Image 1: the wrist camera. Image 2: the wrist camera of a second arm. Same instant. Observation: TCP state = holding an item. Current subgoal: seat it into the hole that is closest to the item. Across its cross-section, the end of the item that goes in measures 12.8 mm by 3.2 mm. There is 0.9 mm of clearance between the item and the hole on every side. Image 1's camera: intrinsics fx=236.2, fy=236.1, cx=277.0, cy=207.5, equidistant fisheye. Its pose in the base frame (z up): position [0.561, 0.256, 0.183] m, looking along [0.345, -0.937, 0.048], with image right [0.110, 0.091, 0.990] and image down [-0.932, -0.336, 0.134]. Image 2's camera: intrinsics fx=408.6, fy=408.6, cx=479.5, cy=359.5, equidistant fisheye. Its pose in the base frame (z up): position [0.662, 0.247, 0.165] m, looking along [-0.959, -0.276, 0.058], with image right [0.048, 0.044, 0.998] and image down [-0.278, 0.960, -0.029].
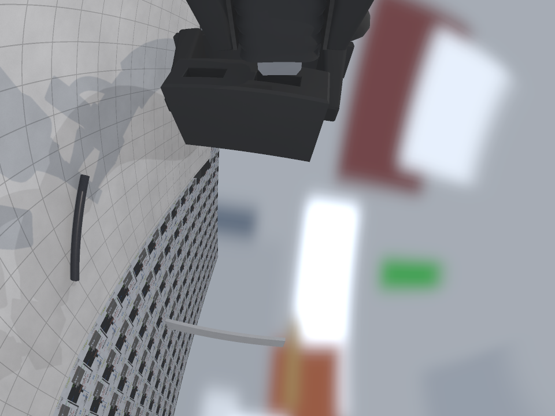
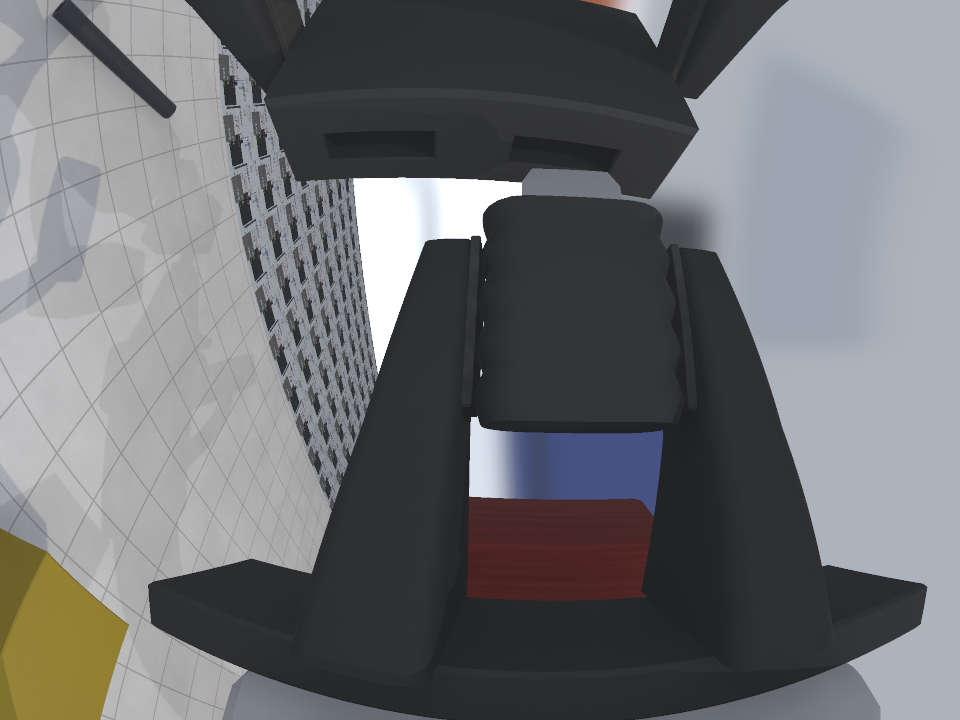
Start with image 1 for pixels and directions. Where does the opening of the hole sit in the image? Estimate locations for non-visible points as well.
(277,77)

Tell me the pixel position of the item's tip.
(279,72)

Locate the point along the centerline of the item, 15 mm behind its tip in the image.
(279,31)

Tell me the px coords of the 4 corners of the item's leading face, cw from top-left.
(263,70), (295,70), (296,75), (262,75)

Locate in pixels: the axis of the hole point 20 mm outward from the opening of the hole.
(281,23)

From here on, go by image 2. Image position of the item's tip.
(569,175)

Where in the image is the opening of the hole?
(564,155)

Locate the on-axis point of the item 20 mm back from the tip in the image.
(577,312)

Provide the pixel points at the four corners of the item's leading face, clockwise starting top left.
(531,168), (607,172), (604,183), (531,180)

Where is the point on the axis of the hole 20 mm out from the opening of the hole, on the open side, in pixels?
(583,284)

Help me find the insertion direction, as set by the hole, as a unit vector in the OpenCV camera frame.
[-0.01, -0.96, 0.28]

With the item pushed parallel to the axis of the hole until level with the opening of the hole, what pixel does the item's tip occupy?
(566,160)

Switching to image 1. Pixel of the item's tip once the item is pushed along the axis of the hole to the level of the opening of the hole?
(278,79)

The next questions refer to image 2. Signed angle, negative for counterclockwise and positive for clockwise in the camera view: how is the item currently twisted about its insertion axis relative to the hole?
-10°

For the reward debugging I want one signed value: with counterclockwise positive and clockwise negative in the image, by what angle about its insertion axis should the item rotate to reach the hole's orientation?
-10°

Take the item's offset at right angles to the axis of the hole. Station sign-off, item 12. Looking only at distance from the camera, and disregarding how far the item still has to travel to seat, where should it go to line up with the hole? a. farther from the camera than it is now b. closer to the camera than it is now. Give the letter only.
b

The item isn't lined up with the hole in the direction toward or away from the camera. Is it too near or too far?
Too far

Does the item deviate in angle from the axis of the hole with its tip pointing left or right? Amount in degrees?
3° right

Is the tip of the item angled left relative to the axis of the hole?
no

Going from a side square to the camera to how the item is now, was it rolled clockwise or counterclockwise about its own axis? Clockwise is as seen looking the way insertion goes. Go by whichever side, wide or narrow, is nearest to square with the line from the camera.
clockwise

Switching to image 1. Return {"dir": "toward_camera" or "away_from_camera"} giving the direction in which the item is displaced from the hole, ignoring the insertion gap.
{"dir": "toward_camera"}

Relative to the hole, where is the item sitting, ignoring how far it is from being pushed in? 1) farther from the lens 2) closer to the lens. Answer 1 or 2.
2
